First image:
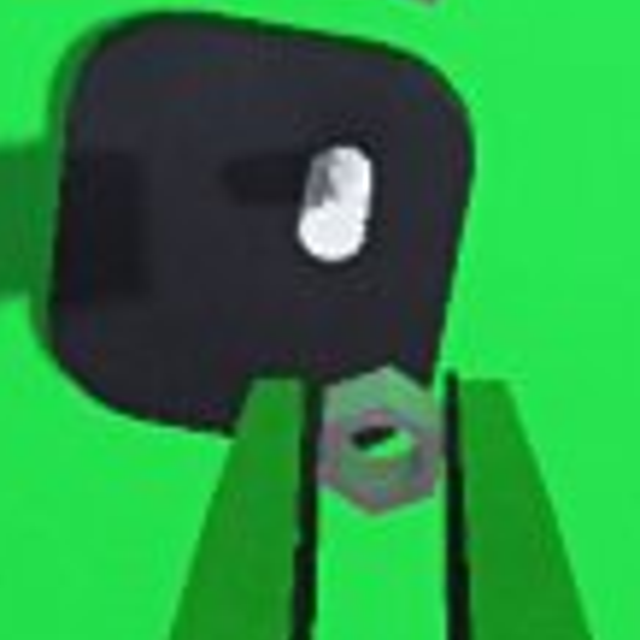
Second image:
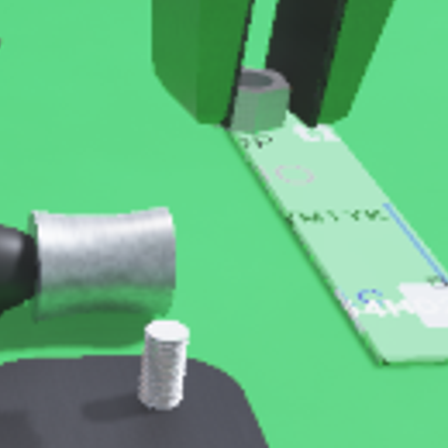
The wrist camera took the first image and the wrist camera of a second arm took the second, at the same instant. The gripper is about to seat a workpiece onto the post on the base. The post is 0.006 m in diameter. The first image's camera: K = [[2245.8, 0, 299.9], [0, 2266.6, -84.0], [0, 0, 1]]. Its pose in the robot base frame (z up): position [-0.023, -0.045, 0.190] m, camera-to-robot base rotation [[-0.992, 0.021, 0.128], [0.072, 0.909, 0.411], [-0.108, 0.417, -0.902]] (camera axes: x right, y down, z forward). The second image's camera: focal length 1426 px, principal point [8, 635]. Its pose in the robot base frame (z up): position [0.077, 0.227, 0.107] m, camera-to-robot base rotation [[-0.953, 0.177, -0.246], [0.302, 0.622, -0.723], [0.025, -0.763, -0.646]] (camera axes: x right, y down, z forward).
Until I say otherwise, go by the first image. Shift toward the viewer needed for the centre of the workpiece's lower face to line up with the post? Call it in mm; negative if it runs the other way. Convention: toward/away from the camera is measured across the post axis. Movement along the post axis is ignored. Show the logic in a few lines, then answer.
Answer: The first image: leading end at [382, 422], post at [330, 232]
The second image: leading end at [240, 120], post at [166, 329]
Let g be the gap along the axis, d the offset away from the first image's camera, and s the offset to the right in the first image
s ≈ 6.8 mm
In the first image it looks 14.1 mm out along the axis: 0.55 g + 0.84 d - 0.02 s = 14.1
In the second image it looks 26.1 mm out along the axis: 0.88 g - 0.45 d + 0.12 s = 26.1
Solving: g = 28.0 mm, d = -1.4 mm
Answer: -1.4
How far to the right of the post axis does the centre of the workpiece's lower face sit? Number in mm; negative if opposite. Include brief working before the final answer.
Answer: Leading end at [382, 422], post at [330, 232]
Gap along the axis ≈ 28.0 mm
Pushed straight on, it lands at [404, 233]
Its miss has a component of 73.6 px to the right
Scale that way ≈ 10.83 px/mm
Offset = 73.6 / 10.83 = 6.8 mm
Answer: 6.8
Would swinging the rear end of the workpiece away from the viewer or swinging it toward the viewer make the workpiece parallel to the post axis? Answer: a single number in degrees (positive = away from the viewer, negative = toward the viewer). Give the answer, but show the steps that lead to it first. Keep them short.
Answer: Leading end at [382, 422]
10 mm back along its center line: [377, 500]
If it were straight, that would be at [372, 503]
The difference has a component of 3.1 px toward the viewer
At about 10.43 px/mm, that's 3.1 / 10.43 = 0.3 mm
Its rear end leans asin(0.3 / 10) = 2° that way, so its leading end points away from the viewer
Answer: 2
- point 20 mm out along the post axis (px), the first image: [307, 362]
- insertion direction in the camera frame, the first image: [0.11, -0.42, 0.90]
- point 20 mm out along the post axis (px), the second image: [182, 187]
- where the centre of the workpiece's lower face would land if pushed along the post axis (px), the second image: [213, 323]
